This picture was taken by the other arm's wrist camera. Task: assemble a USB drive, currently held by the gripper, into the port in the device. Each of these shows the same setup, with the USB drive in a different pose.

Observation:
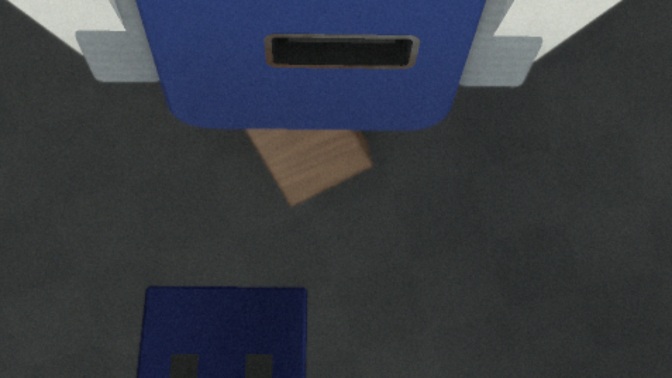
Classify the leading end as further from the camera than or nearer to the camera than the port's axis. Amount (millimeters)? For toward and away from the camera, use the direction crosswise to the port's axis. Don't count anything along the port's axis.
0.0 mm
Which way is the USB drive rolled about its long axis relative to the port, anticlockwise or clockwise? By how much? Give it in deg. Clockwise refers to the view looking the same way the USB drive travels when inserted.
0°
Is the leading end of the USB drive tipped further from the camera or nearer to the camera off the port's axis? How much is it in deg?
1° nearer
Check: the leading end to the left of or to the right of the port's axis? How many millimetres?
8.8 mm left
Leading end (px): (228, 293)
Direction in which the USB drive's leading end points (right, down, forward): [0.00, -0.86, 0.51]

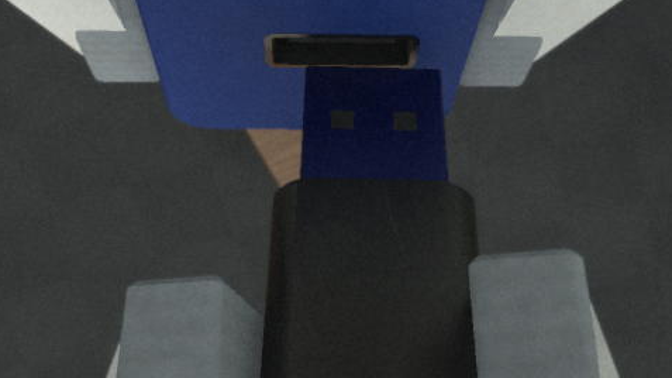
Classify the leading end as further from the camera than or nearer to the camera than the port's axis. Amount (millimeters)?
2.1 mm further
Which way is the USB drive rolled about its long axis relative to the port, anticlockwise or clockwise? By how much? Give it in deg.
1° anticlockwise
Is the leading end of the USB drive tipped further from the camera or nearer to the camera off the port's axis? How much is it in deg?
7° further
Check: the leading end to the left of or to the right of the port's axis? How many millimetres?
2.7 mm right
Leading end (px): (372, 80)
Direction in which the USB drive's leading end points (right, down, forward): [0.02, -0.78, 0.63]

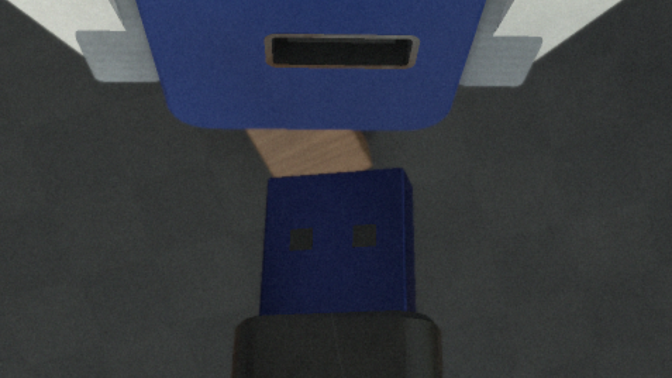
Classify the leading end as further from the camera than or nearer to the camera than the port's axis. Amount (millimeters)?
3.8 mm further
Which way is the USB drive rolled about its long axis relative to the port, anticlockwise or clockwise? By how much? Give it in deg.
16° anticlockwise
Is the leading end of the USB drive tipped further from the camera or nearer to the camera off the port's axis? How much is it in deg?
0°
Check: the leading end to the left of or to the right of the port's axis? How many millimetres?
0.2 mm left
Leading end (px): (340, 181)
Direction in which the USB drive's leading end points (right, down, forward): [0.02, -0.85, 0.52]

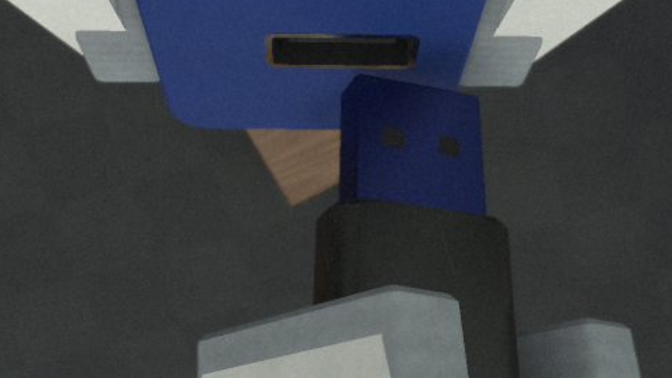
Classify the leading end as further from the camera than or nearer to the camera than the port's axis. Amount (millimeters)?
4.4 mm further
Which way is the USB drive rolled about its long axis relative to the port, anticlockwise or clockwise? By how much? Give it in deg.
17° clockwise
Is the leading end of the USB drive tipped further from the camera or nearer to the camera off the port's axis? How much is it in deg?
0°
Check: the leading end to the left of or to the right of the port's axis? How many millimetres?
6.1 mm right
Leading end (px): (409, 93)
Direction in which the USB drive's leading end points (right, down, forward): [0.03, -0.85, 0.52]

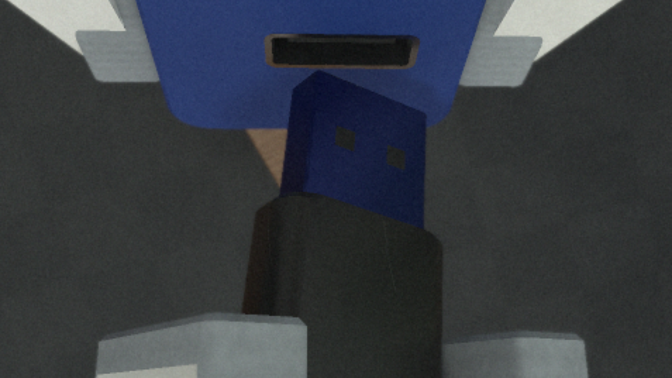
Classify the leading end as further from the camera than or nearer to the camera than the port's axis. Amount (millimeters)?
3.5 mm further
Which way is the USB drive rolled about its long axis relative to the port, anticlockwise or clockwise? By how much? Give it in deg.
31° clockwise
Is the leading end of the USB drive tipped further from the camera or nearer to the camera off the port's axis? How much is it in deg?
4° further
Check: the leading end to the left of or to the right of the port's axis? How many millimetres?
1.7 mm right
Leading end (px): (360, 100)
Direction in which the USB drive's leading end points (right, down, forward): [0.08, -0.82, 0.57]

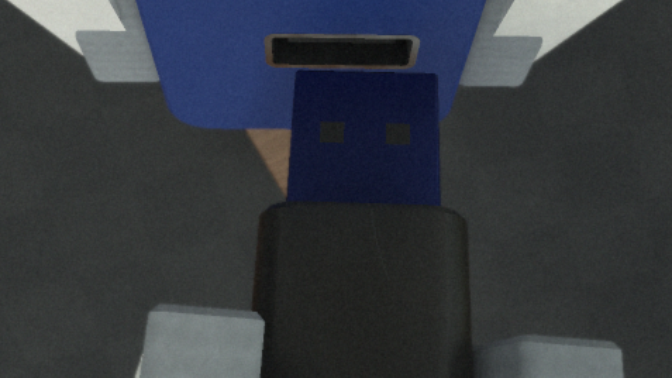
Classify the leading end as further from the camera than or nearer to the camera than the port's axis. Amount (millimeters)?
1.2 mm nearer
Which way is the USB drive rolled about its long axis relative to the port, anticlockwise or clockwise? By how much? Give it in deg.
3° anticlockwise
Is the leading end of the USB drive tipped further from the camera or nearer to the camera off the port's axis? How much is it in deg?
1° nearer
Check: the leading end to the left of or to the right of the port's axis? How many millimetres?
2.1 mm right
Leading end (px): (366, 82)
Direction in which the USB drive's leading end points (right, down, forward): [0.04, -0.86, 0.51]
